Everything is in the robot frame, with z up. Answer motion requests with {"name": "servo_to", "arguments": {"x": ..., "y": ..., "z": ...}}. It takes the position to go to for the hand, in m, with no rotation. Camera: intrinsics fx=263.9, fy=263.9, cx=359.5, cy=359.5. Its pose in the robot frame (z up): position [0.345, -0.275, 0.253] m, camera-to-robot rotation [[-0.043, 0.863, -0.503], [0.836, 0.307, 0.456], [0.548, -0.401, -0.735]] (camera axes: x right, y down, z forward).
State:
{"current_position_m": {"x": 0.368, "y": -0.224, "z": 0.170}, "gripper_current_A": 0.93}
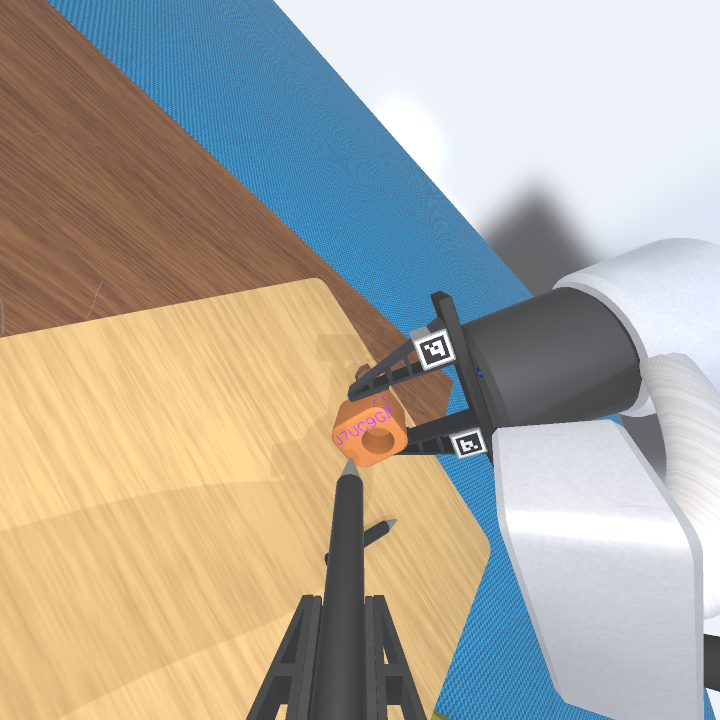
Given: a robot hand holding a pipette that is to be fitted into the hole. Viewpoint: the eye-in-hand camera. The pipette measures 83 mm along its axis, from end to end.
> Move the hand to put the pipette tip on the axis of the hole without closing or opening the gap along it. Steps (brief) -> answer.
Now at {"x": 0.368, "y": -0.224, "z": 0.170}
Move by {"x": -0.001, "y": 0.009, "z": 0.009}
x: 0.368 - 0.001 = 0.367
y: -0.224 + 0.009 = -0.215
z: 0.170 + 0.009 = 0.179
So: {"name": "servo_to", "arguments": {"x": 0.367, "y": -0.215, "z": 0.179}}

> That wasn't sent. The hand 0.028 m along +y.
{"name": "servo_to", "arguments": {"x": 0.368, "y": -0.196, "z": 0.170}}
